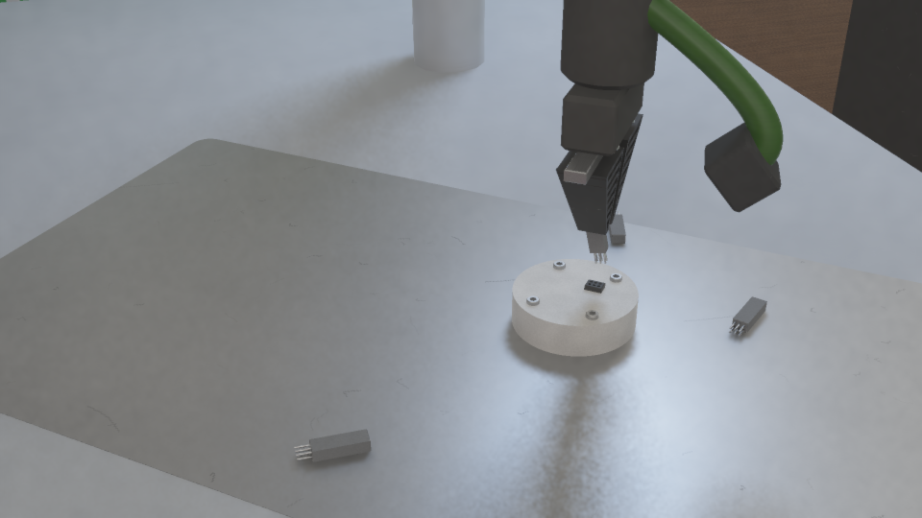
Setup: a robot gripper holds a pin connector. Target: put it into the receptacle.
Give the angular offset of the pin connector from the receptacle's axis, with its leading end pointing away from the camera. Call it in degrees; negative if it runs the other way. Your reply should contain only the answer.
-1

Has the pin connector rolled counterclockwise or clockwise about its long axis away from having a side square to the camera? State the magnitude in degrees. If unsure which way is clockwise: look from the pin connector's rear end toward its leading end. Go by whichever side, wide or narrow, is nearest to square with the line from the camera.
Unclear from this view: probably between 50° clockwise and 11° clockwise. A closer look or another angle would help.

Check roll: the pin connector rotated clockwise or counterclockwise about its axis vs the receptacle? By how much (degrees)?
Can't tell exactly from this view: somewhere between 24° clockwise and 15° counterclockwise. I'd look again from closer, or from another side.

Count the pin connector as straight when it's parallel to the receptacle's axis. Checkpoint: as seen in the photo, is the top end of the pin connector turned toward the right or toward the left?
left

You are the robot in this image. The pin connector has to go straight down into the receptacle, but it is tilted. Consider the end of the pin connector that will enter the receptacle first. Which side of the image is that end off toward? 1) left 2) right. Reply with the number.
2
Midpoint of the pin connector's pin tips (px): (601, 261)
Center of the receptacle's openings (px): (594, 283)
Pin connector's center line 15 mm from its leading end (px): (596, 237)
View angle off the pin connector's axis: 61°
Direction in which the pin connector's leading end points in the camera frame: [0.22, 0.86, 0.46]
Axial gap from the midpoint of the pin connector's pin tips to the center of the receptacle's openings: 12.3 mm
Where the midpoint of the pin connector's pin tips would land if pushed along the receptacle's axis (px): (600, 281)
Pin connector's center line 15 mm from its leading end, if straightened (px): (603, 237)
